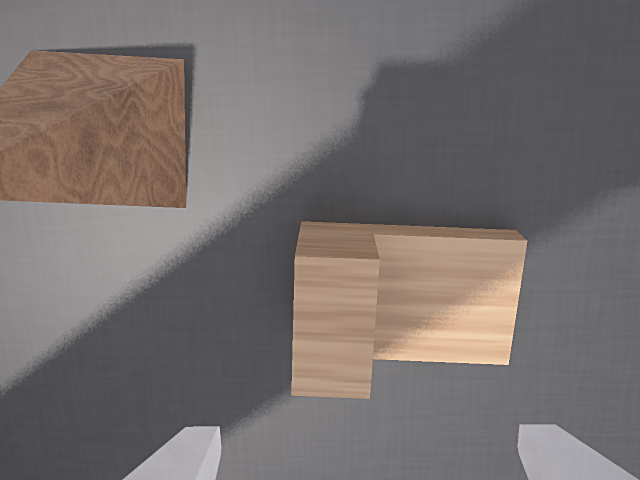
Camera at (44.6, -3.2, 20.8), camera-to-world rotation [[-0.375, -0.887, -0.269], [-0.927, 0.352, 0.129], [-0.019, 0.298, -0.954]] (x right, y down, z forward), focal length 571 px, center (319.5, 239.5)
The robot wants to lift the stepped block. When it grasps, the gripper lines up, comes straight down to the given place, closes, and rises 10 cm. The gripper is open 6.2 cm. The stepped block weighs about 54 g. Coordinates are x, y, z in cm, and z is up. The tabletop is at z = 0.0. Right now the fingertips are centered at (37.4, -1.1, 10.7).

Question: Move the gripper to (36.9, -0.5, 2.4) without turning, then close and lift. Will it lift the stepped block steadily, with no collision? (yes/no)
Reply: yes

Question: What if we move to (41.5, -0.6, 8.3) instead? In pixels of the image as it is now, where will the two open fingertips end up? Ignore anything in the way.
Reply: (142, 239) and (411, 235)

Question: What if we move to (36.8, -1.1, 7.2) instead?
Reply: (252, 372) and (483, 370)
